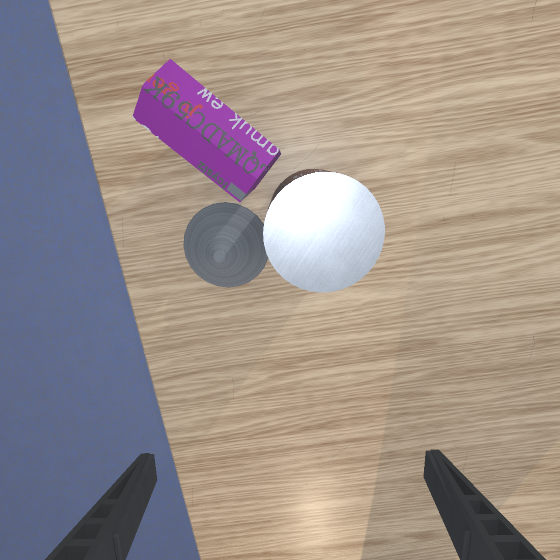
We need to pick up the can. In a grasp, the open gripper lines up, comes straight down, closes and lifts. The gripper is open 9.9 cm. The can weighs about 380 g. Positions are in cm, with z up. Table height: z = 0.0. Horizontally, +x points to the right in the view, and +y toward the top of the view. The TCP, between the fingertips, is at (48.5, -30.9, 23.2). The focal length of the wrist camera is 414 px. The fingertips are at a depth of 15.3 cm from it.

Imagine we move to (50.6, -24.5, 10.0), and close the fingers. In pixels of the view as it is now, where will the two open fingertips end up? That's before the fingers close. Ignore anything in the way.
(243, 234) and (400, 231)

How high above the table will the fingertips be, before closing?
10.0 cm

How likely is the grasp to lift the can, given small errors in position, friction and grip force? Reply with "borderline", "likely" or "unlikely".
likely
